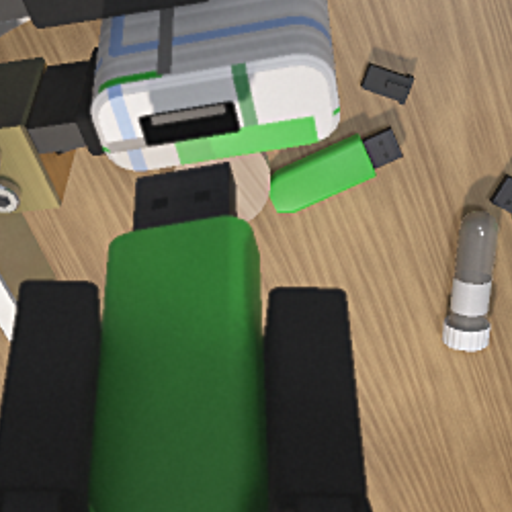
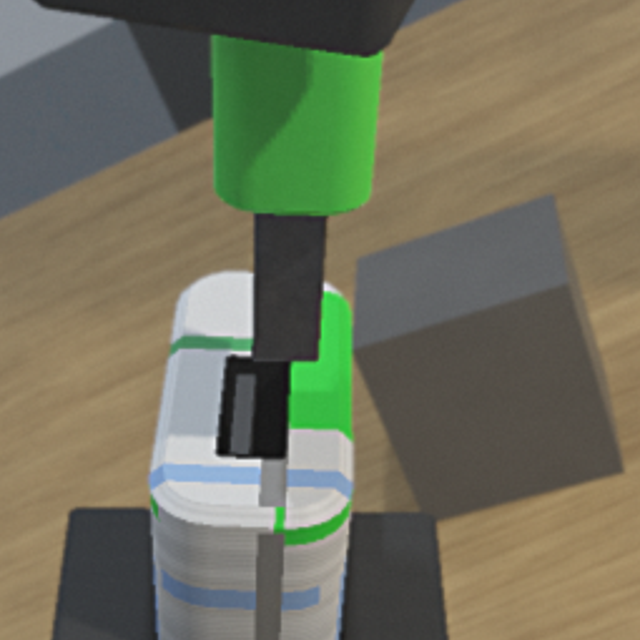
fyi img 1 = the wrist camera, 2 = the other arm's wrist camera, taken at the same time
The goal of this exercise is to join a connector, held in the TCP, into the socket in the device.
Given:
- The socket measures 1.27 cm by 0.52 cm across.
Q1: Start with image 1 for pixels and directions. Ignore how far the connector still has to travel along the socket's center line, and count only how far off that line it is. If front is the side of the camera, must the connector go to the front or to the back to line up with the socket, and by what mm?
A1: To the front, 2.2 mm.
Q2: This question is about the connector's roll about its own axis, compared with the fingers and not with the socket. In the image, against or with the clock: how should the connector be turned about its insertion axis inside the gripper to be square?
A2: with the clock
